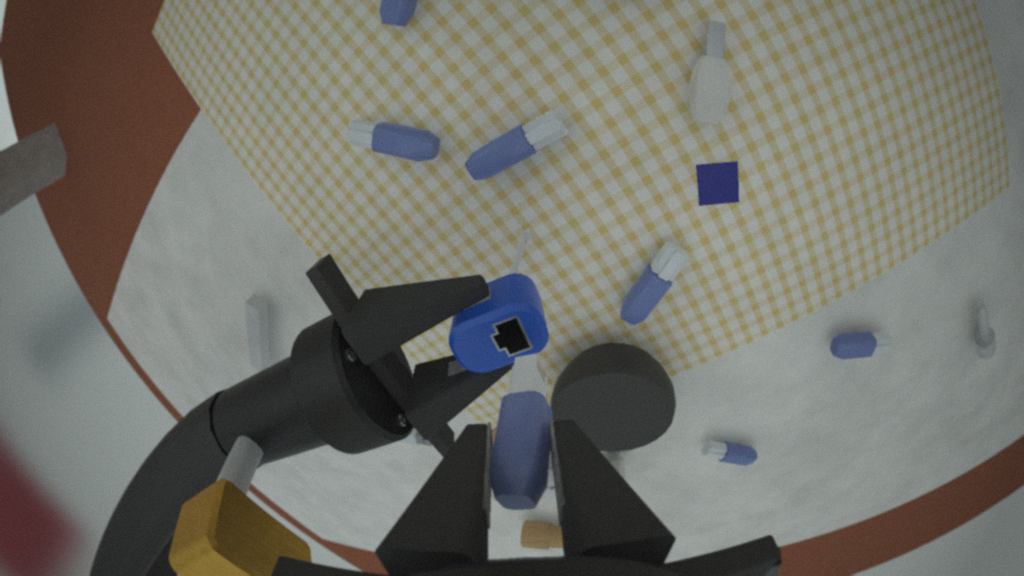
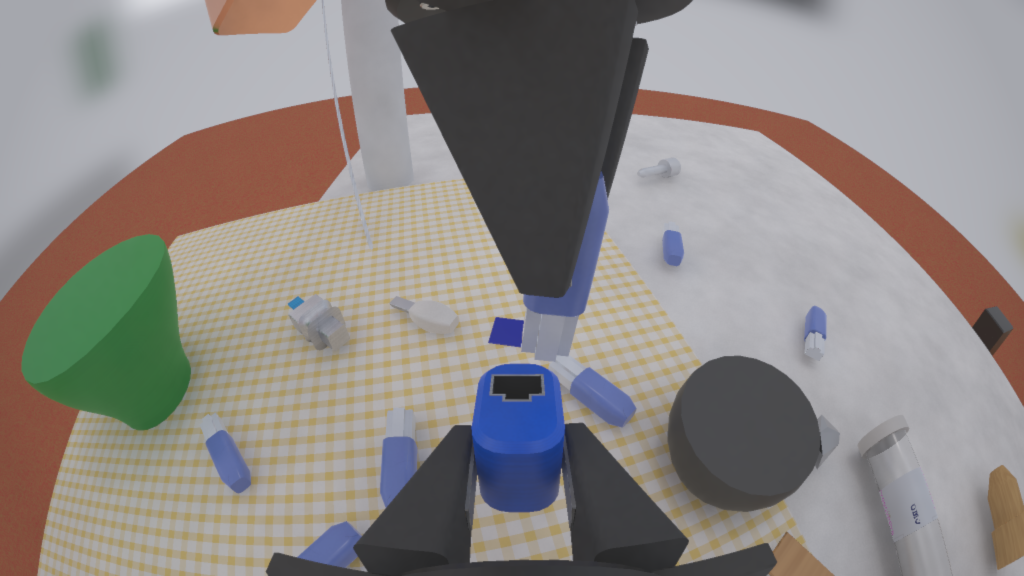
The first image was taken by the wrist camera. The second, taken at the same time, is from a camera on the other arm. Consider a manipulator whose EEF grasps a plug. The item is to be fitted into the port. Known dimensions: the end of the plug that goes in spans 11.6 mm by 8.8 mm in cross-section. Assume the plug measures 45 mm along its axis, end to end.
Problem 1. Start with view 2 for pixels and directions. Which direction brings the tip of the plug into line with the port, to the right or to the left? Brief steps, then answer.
Tip at [544, 345], port at [517, 384]
Gap along the axis ≈ 10.0 mm
Pushed straight in, it lands at [544, 377]
Its miss has a component of 26.8 px to the right
Scale that way ≈ 3.86 px/mm
Offset = 26.8 / 3.86 = 6.9 mm
So: left
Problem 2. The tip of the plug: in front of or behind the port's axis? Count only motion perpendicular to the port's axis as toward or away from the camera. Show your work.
View 2: tip at [544, 345], port at [517, 384]
View 1: tip at [531, 367], port at [512, 336]
Let g be the gap along the axis, d the offset away from view 2's camera, and s the offset to the right in view 2
s ≈ 6.9 mm
In view 2 it looks 9.6 mm out along the axis: 0.78 g + 0.63 d - 0.03 s = 9.6
In view 1 it looks 5.2 mm across the axis (right is positive): 0.95 d + 0.32 s = 5.2
Solving: g = 10.0 mm, d = 3.1 mm
So: behind
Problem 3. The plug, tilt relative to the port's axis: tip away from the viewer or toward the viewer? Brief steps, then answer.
Tip at [544, 345]
10 mm back along its center line: [550, 315]
If it were straight, that would be at [545, 309]
The difference has a component of 4.2 px toward the viewer
At about 2.02 px/mm, that's 4.2 / 2.02 = 2.1 mm
Its back end leans asin(2.1 / 10) = 12° that way, so its tip points away from the viewer
So: away
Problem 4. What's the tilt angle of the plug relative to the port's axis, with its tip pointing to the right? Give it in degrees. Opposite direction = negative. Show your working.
Tip at [544, 345]
10 mm back along its center line: [550, 315]
If it were straight, that would be at [545, 309]
The difference has a component of 4.9 px to the right
At about 4.26 px/mm, that's 4.9 / 4.26 = 1.2 mm
Its back end leans asin(1.2 / 10) = 7° that way, so its tip points to the left
So: -7
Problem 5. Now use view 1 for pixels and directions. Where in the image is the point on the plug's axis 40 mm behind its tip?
[517, 483]
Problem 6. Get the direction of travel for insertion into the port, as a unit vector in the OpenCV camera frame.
[-0.04, -0.44, 0.90]
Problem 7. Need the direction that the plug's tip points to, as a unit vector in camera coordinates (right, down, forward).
[0.11, -0.59, 0.80]
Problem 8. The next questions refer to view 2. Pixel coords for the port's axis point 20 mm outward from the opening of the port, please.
[515, 316]
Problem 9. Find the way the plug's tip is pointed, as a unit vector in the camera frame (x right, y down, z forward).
[-0.09, 0.79, 0.61]
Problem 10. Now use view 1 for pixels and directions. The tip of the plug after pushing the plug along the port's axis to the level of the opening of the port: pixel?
[529, 349]
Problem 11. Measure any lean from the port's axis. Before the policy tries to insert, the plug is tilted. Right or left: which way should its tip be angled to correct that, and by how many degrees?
Left, 10 degrees
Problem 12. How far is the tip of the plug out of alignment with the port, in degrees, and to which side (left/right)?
10 degrees, right
